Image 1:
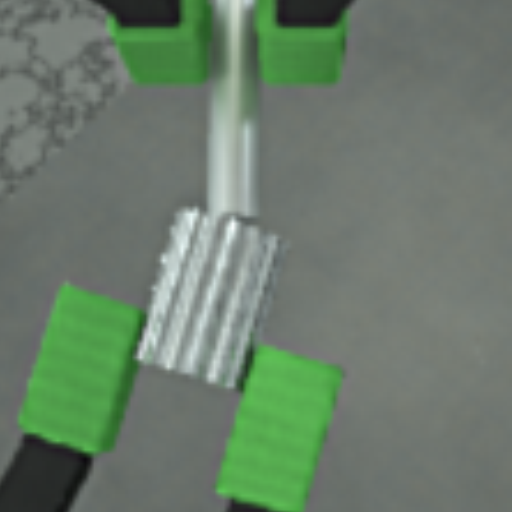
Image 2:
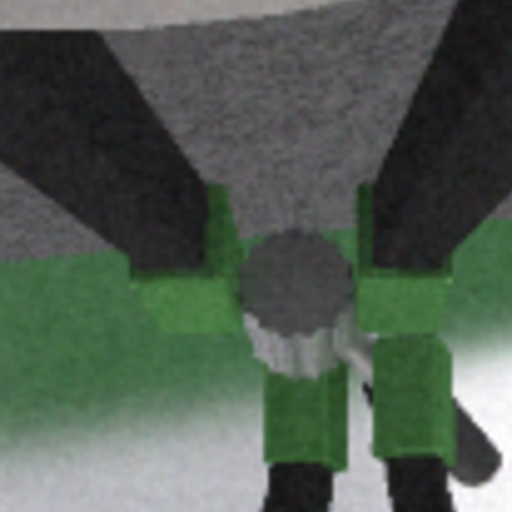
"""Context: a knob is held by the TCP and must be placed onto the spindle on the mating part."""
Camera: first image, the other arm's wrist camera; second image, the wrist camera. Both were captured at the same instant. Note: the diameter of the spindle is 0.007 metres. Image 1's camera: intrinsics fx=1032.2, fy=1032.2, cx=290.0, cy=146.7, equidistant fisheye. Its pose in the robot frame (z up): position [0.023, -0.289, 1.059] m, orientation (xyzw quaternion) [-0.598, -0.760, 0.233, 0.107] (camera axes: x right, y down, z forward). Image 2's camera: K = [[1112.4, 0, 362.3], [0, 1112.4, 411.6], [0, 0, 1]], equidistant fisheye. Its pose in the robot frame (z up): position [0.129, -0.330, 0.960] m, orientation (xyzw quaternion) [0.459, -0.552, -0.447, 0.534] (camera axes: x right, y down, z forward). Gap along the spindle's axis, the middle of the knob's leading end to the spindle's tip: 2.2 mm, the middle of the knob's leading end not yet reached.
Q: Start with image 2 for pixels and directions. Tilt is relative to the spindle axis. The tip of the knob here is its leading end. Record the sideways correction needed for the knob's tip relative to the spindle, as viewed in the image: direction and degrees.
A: Right, 16°

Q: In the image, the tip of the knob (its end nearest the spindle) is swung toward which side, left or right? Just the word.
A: left

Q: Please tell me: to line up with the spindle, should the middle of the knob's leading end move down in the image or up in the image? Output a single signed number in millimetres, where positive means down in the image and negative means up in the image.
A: -5.4

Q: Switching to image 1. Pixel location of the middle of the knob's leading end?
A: (234, 229)

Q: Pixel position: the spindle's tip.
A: (233, 220)

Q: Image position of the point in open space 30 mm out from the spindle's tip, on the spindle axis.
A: (231, 451)

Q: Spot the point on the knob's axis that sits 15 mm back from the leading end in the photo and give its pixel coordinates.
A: (199, 343)

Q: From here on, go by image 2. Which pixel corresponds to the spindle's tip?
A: (310, 297)

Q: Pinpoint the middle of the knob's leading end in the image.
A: (302, 329)

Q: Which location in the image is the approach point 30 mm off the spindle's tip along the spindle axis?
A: (228, 216)

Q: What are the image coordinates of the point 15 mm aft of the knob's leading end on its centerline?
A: (296, 293)

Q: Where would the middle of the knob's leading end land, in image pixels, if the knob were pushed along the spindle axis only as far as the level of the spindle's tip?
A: (307, 334)

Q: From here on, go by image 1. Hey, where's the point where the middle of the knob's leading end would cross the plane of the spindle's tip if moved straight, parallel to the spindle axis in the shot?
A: (234, 212)

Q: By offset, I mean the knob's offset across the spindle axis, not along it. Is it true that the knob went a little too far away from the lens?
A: No

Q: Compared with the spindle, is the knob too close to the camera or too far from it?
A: Too close
